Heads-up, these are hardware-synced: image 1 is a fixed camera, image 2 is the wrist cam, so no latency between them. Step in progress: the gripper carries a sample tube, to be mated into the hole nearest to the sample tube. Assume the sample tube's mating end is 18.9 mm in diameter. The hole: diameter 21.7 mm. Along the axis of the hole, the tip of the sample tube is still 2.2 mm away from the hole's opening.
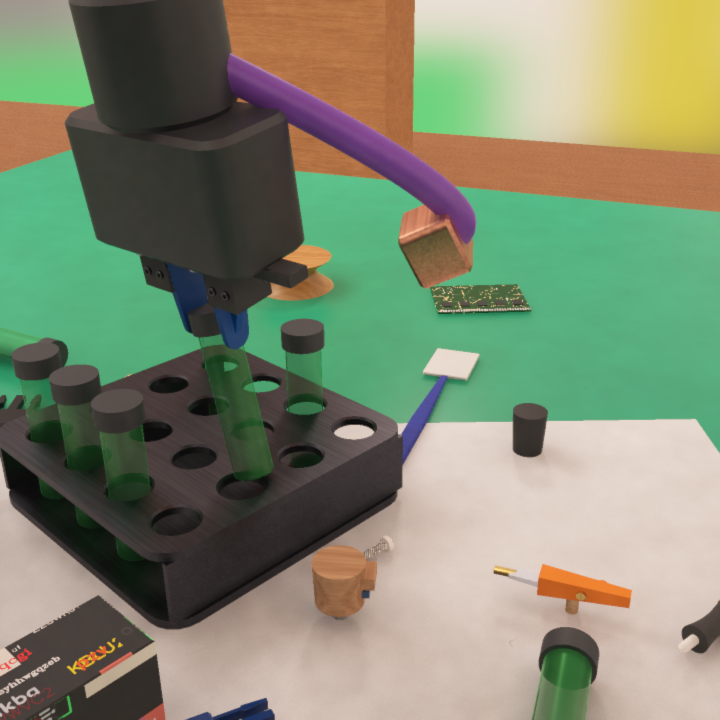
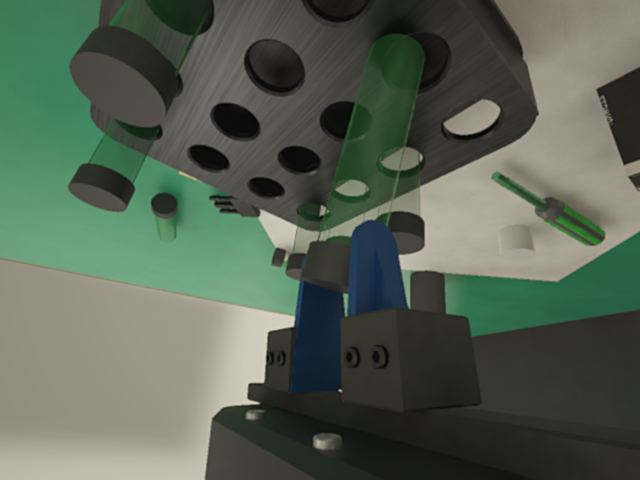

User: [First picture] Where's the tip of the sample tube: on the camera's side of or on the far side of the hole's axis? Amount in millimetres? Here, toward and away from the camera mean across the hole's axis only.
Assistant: Far side, 6.2 mm

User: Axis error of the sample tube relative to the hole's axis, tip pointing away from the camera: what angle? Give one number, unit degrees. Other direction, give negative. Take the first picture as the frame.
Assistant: -10.4

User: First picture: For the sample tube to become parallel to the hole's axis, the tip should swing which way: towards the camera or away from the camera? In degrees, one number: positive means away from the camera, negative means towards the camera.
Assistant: 10.4

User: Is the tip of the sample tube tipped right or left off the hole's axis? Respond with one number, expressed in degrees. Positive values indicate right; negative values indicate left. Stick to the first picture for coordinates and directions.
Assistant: 9.4

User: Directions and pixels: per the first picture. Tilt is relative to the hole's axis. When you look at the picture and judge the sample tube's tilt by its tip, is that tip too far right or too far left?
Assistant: The tip is too far right.
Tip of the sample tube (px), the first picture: (254, 473)
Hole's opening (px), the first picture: (241, 485)
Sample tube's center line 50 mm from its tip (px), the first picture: (229, 373)
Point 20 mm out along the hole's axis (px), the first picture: (239, 448)
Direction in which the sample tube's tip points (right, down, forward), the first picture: [0.20, 0.94, 0.27]
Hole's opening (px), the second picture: (415, 66)
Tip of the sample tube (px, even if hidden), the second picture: (396, 56)
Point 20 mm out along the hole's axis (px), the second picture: (415, 105)
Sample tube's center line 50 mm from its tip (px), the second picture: (363, 187)
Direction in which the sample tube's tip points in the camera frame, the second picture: [0.26, -0.94, 0.23]
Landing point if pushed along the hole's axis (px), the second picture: (396, 52)
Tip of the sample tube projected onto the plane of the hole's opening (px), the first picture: (254, 476)

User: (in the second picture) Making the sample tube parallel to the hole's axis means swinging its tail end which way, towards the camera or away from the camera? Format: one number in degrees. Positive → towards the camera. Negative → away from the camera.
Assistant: 10.0

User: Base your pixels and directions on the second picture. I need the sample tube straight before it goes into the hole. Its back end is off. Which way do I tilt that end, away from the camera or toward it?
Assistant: Toward the camera.

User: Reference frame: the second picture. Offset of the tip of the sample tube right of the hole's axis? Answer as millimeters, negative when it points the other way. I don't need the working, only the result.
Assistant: -6.4

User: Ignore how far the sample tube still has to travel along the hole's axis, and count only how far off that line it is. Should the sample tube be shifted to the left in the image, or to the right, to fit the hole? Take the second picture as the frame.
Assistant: It should be shifted to the right.
